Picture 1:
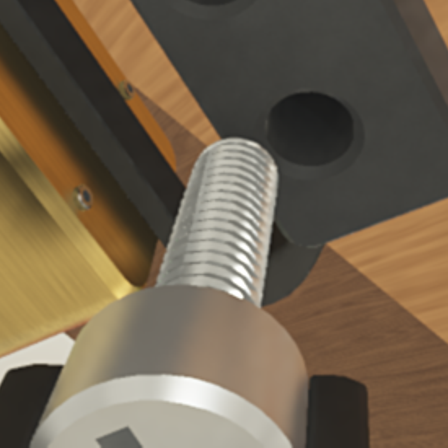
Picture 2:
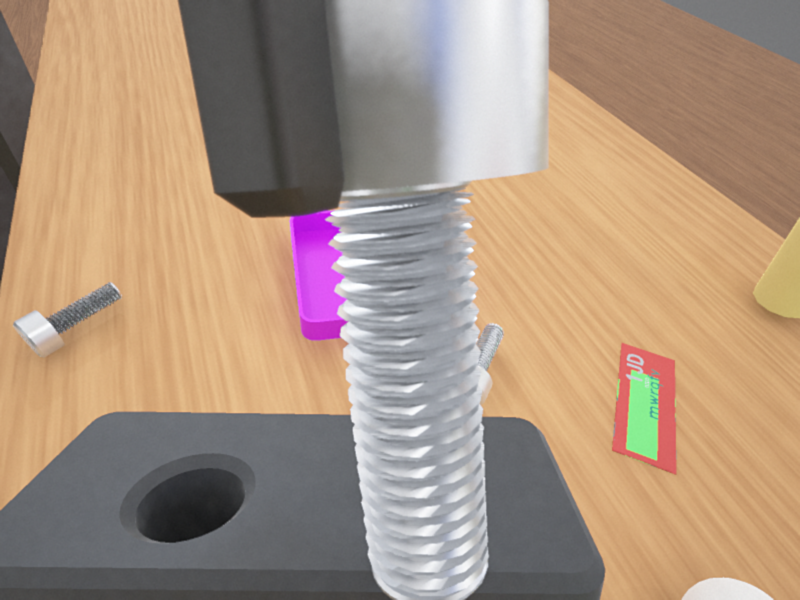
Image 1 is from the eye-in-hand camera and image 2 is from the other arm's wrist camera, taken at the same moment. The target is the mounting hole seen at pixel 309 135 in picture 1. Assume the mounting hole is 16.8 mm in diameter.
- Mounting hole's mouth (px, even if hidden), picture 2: (423, 495)
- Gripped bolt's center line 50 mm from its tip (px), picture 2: (396, 174)
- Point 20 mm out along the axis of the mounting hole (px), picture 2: (427, 389)
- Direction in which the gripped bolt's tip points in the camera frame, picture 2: [0.08, 0.96, 0.28]
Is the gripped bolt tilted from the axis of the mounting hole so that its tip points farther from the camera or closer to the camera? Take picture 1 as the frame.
Farther
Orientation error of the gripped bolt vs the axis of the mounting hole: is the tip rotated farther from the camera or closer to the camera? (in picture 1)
Farther
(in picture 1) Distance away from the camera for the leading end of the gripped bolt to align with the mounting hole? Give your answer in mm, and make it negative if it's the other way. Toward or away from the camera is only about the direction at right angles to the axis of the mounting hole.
-8.5
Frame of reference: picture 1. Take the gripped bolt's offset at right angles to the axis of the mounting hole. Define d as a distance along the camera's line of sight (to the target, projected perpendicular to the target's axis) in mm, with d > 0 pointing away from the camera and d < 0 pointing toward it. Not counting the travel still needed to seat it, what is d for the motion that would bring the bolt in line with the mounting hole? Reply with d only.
-8.5
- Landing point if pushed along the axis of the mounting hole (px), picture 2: (428, 575)
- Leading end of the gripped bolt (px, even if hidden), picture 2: (429, 560)
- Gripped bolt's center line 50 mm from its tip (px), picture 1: (186, 389)
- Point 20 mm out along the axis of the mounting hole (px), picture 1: (304, 209)
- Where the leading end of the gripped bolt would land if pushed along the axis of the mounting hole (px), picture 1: (238, 164)
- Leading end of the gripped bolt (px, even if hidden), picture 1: (236, 173)
